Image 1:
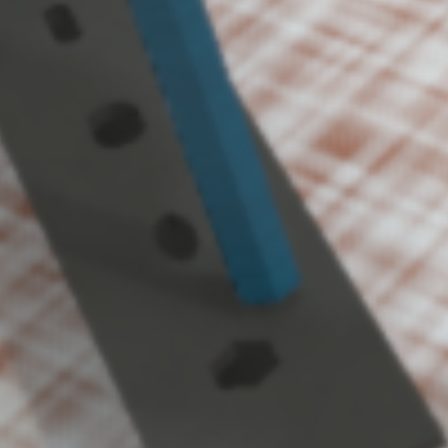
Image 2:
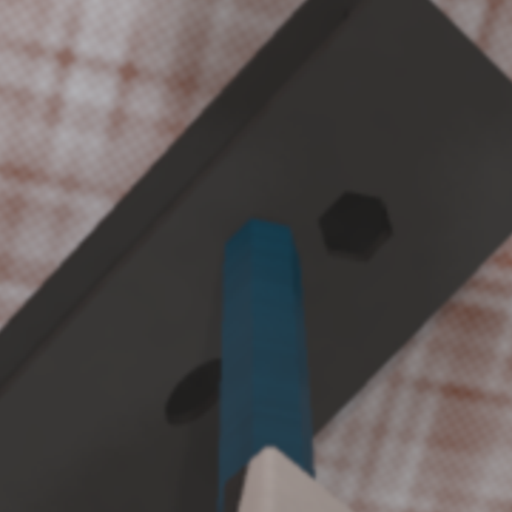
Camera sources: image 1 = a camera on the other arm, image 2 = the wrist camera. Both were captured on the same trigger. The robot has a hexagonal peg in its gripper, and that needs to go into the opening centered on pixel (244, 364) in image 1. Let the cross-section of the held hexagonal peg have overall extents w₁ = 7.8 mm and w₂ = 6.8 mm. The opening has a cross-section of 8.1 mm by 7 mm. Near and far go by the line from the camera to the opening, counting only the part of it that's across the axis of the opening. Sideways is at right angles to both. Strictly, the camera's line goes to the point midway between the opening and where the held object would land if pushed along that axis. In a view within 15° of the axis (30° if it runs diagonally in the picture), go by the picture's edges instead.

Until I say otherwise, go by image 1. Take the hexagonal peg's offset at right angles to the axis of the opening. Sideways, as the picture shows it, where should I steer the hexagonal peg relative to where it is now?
Further left

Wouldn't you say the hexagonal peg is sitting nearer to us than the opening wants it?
No

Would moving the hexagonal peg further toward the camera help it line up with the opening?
Yes

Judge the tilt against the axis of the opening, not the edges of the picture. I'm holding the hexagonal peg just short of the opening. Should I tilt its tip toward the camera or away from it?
Away from the camera.
